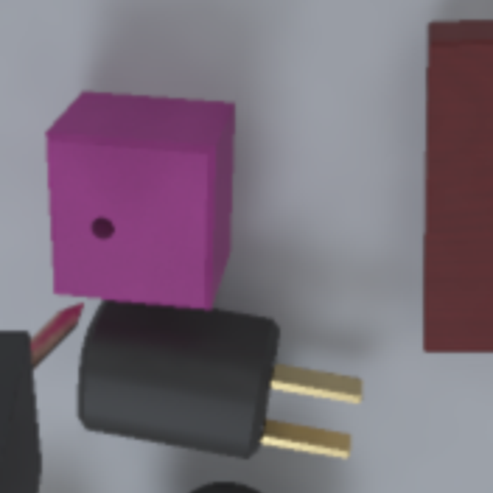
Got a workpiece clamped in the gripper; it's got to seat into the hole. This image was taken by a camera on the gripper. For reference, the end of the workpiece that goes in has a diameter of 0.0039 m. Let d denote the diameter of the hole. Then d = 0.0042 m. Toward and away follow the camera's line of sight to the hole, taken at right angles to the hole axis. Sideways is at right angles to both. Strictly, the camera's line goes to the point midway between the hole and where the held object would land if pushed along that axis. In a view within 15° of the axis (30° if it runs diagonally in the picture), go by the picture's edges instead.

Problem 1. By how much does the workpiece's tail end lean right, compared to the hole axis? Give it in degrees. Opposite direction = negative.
-9.7
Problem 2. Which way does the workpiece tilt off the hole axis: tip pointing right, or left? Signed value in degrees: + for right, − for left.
9.7
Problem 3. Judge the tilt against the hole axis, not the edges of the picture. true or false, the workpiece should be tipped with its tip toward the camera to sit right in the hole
false
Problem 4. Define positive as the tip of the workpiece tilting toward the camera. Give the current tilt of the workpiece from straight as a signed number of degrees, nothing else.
6.8
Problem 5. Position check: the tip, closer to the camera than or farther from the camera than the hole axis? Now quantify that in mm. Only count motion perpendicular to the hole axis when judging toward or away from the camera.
Farther, 6.3 mm
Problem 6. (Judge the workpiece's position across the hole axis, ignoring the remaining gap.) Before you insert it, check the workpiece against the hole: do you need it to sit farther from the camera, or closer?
Closer
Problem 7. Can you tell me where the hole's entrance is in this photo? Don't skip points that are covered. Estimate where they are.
[102, 228]
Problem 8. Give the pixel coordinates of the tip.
[83, 304]
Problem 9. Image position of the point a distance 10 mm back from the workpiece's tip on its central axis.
[54, 332]
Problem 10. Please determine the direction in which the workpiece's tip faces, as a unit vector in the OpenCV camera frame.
[0.33, -0.47, 0.82]
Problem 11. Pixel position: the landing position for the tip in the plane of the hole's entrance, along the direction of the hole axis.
[104, 266]
